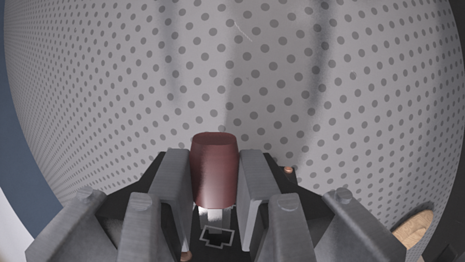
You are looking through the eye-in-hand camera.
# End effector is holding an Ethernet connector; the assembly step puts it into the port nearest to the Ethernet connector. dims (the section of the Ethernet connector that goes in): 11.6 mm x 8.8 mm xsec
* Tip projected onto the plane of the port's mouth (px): (215, 232)
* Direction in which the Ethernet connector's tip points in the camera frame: [-0.04, 0.93, 0.36]
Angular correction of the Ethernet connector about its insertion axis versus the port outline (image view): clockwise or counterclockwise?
clockwise
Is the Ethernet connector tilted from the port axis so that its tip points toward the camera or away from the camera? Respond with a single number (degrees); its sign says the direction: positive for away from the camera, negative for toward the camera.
-1
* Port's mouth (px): (217, 235)
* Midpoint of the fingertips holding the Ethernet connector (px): (214, 178)
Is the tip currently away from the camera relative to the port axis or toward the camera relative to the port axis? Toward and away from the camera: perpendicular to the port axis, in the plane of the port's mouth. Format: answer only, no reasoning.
Away
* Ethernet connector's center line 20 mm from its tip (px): (214, 187)
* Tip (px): (215, 223)
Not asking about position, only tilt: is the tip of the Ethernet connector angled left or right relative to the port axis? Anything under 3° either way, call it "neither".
neither
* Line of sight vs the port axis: 35°
